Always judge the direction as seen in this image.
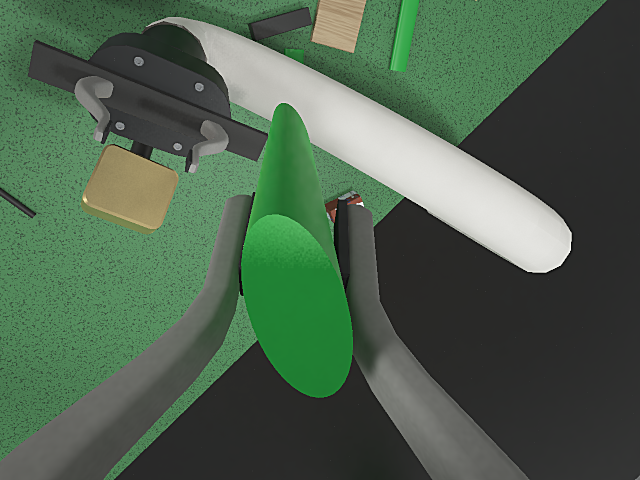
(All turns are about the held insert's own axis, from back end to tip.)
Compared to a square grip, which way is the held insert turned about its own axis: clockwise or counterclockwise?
Counterclockwise

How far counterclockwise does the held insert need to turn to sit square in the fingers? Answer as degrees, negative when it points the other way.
-20
